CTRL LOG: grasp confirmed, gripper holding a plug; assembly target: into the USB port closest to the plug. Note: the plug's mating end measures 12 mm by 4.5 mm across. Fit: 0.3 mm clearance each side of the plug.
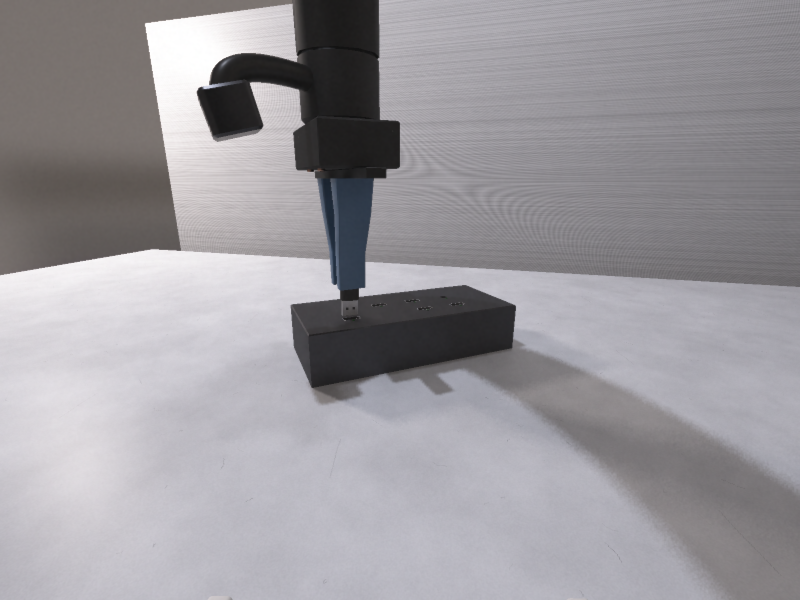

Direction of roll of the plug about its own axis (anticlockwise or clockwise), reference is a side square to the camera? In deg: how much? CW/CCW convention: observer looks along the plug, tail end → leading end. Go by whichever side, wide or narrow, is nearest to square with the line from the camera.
Can't tell exactly from this view: somewhere between 7° clockwise and 24° anticlockwise. I'd look again from closer, or from another side.
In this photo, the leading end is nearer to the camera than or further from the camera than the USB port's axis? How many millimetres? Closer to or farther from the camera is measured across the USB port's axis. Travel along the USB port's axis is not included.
Can't tell exactly from this view: somewhere between 2 mm further and 12 mm further. I'd look again from closer, or from another side.
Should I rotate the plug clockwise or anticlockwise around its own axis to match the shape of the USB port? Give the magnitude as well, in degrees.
Hard to tell from this view: probably between 19° clockwise and 11° anticlockwise. I'd look again from closer, or from another side.
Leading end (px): (349, 314)
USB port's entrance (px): (351, 318)
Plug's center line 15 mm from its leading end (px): (349, 295)
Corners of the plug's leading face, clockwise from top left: (341, 314), (356, 313), (358, 315), (343, 316)
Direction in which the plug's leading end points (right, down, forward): [-0.02, 0.98, 0.20]
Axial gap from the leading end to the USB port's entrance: 2 mm
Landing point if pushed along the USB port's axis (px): (349, 316)
